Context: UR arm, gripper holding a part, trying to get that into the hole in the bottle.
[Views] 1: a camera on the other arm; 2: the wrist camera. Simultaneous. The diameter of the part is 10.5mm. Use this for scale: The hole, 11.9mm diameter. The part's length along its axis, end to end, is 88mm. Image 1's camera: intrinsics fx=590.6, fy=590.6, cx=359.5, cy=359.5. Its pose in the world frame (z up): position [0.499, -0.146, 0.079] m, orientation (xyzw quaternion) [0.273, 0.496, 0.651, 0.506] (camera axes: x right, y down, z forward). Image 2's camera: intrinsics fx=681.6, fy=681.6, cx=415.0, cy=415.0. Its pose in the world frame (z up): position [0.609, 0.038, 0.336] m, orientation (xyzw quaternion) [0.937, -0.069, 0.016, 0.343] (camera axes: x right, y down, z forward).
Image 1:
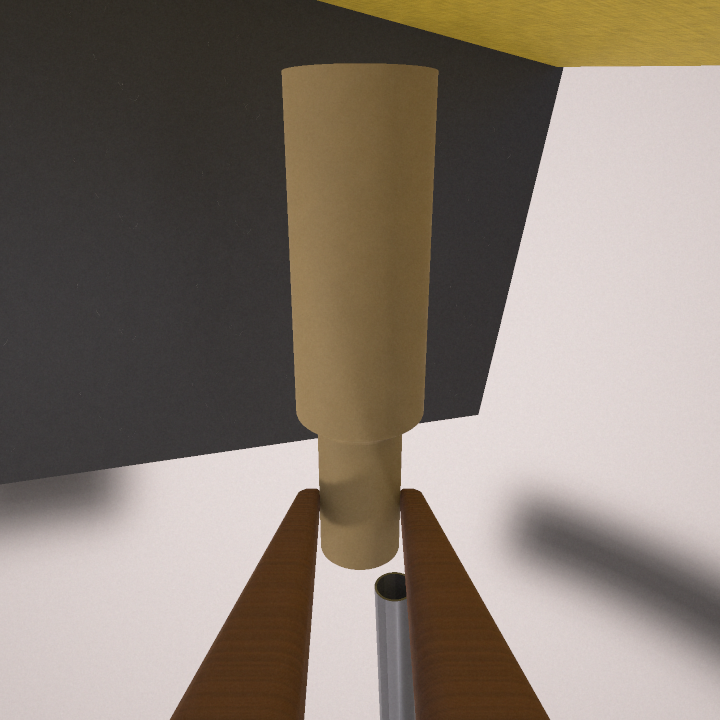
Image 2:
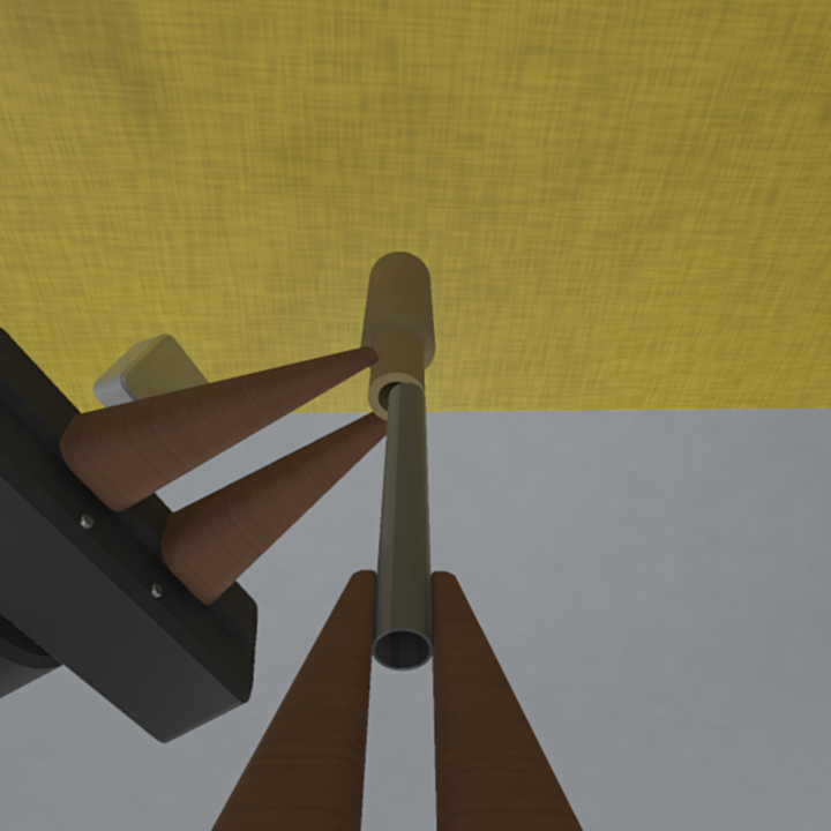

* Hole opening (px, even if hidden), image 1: (360, 543)
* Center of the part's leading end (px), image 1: (394, 586)
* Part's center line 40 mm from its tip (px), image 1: (397, 696)
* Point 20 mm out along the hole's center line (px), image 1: (360, 609)
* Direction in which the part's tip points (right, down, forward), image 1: [-0.04, -0.93, -0.37]
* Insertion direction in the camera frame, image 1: [0.00, -0.93, -0.36]
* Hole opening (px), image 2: (396, 397)
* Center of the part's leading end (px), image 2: (407, 399)
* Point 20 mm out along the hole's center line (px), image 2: (395, 433)
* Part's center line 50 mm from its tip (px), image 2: (405, 509)
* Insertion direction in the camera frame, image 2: [-0.01, -0.54, 0.84]
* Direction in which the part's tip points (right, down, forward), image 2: [0.00, -0.50, 0.87]
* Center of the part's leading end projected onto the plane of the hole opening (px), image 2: (407, 364)
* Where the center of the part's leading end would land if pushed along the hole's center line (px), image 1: (396, 520)

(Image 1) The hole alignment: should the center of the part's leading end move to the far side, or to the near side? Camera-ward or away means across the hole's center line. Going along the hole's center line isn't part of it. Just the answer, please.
Near side

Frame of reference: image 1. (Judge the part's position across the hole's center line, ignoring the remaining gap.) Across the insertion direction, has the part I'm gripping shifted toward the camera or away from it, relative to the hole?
It has shifted away from the camera.

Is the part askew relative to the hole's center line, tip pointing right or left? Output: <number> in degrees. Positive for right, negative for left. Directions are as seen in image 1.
-2

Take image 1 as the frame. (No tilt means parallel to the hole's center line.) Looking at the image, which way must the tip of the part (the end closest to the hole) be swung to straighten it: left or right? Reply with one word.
right

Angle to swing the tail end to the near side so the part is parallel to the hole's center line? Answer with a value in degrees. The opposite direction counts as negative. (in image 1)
1

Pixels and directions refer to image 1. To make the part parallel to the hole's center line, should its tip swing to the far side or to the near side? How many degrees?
Far side, 1°

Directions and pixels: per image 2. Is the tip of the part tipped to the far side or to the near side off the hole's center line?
Far side

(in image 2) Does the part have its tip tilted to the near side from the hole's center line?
No

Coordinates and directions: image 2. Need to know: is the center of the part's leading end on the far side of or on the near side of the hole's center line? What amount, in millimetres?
Near side, 11.9 mm

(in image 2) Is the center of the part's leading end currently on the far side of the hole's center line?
No
